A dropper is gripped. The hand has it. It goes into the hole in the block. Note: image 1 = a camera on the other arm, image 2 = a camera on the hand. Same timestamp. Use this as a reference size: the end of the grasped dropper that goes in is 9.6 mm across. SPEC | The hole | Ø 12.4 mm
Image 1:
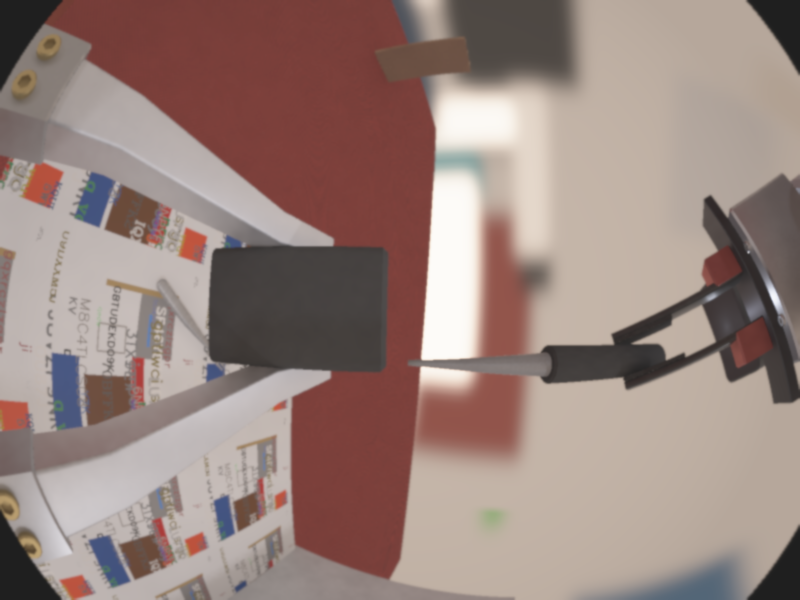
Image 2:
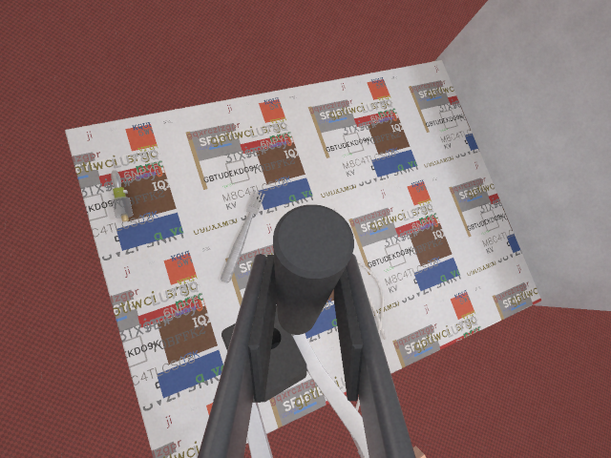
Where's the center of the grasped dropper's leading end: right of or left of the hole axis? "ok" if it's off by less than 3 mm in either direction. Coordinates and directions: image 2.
Right

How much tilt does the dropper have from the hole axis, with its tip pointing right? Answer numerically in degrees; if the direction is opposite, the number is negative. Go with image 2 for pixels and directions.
-4

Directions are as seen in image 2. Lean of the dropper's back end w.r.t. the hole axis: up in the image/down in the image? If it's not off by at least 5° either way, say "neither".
neither

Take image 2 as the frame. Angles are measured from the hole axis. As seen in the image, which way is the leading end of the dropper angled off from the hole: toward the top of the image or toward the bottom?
top

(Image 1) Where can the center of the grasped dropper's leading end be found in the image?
[408, 362]

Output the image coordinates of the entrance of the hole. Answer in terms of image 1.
[384, 327]

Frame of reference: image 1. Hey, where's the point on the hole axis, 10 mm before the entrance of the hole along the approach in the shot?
[411, 327]

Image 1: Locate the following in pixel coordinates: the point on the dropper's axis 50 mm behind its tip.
[536, 364]

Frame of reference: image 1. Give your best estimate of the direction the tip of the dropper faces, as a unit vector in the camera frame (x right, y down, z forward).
[-1.00, -0.06, -0.03]

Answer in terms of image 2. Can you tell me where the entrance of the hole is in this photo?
[270, 338]

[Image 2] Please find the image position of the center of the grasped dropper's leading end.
[292, 334]

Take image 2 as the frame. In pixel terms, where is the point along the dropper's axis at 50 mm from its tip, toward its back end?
[296, 317]

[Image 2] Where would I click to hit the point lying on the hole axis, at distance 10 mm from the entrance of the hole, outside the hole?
[268, 334]

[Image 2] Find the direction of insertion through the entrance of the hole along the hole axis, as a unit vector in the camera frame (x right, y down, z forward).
[0.00, 0.49, 0.87]

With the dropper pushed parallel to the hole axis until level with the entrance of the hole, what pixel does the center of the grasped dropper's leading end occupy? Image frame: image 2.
[293, 337]

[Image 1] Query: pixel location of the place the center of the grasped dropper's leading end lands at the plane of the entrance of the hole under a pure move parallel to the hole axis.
[384, 362]
